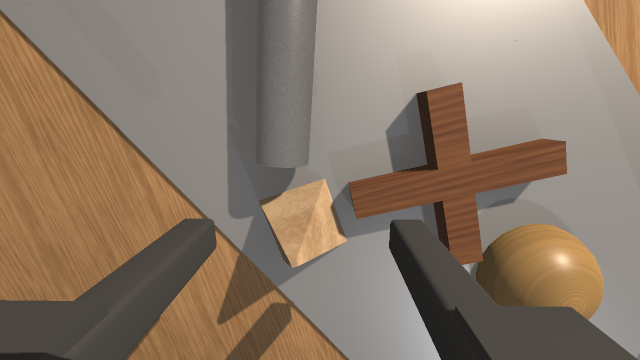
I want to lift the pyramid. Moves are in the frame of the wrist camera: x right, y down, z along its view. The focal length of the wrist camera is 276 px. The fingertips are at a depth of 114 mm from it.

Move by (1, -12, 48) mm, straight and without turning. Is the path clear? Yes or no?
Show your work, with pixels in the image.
Path of the gripper's tip: (302, 234) to (309, 198)
Height above the table: 56 mm to 6 mm
After 40 mm, a finger hits the cross-shaped piece at (375, 214).
Answer: No
